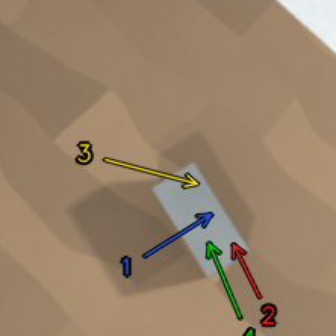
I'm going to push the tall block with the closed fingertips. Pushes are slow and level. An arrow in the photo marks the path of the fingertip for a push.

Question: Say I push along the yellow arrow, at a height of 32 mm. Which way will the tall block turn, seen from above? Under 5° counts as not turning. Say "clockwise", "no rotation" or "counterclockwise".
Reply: clockwise
